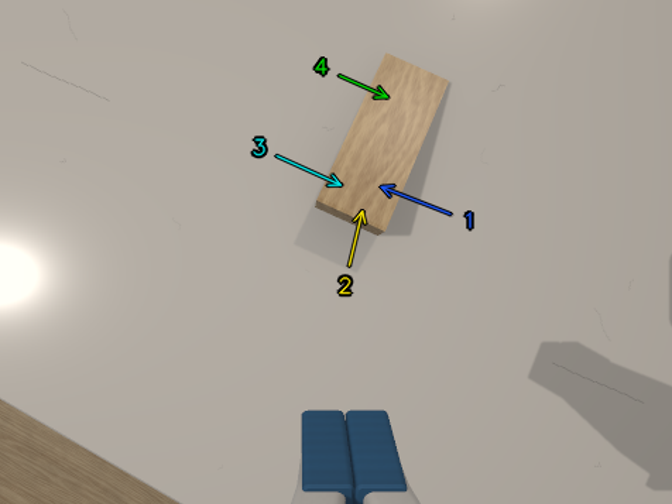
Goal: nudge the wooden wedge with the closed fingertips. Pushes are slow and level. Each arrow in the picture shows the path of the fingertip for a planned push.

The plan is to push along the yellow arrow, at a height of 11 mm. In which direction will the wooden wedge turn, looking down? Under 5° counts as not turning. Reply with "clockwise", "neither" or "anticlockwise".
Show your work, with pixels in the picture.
The push goes from (349, 265) to (362, 211).
In the picture, it goes mostly up.
The center of mass is at (374, 161).
The push's line passes through the center of mass.
Pushing up, through the center of mass, slides it with almost no turn.
Answer: neither
